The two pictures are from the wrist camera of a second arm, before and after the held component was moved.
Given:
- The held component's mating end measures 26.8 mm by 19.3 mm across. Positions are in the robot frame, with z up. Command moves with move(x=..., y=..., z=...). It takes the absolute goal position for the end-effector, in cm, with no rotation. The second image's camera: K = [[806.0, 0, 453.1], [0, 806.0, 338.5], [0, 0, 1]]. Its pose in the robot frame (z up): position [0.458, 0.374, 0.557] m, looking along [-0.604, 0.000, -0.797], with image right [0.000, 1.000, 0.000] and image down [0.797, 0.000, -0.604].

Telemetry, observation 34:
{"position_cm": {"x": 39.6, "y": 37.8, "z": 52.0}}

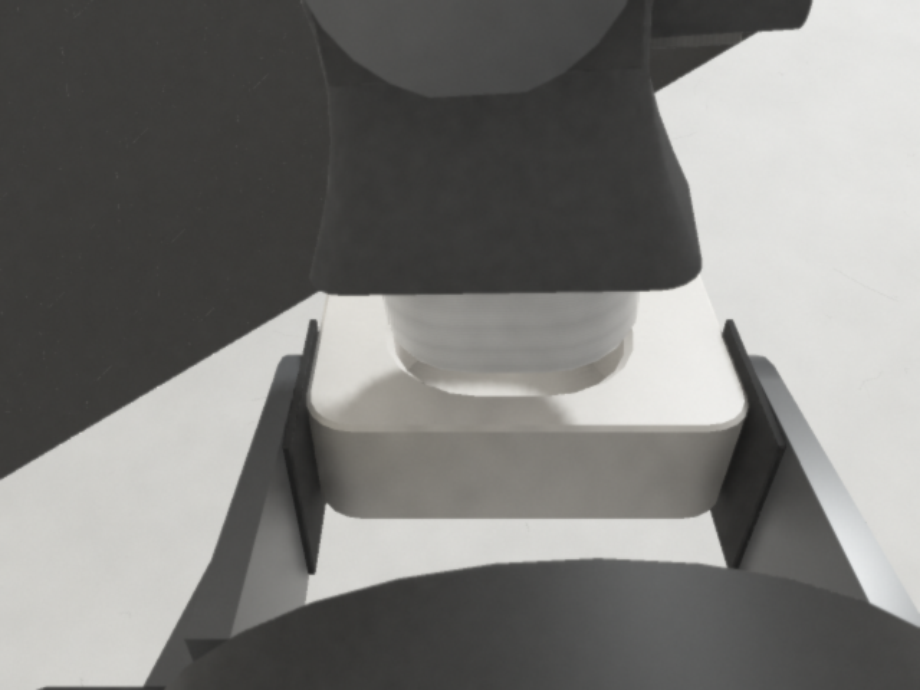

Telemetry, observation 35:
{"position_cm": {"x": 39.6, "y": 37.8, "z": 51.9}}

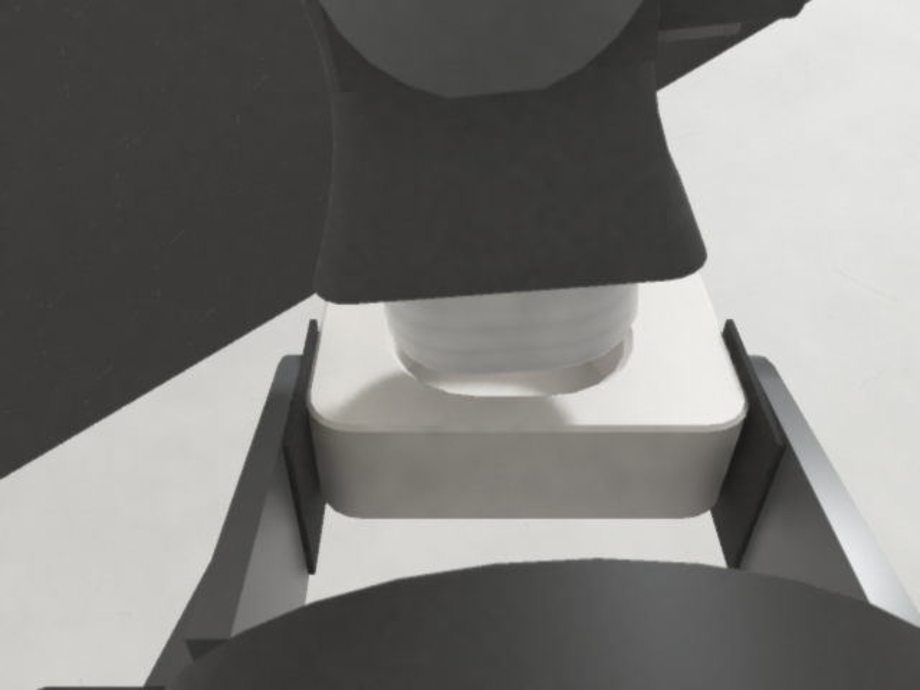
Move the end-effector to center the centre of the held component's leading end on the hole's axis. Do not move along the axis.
move(x=38.8, y=37.9, z=51.7)
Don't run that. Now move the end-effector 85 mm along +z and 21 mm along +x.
move(x=41.7, y=37.8, z=60.4)
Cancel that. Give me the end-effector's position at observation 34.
{"x": 39.6, "y": 37.8, "z": 52.0}
